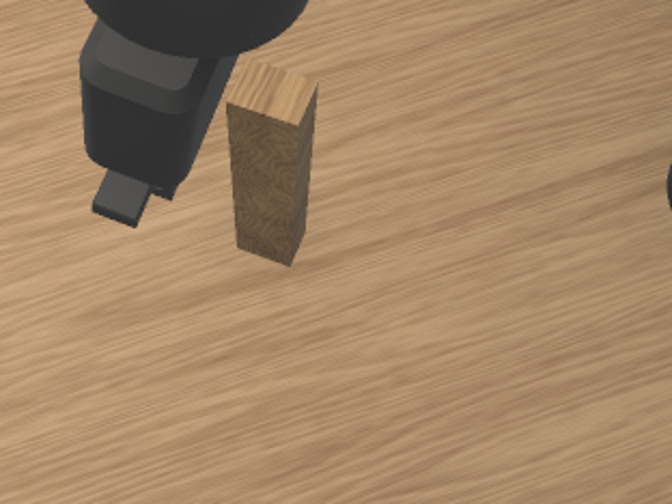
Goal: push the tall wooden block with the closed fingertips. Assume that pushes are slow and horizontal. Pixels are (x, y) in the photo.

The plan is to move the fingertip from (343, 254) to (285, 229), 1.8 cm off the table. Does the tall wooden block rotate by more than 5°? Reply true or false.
false
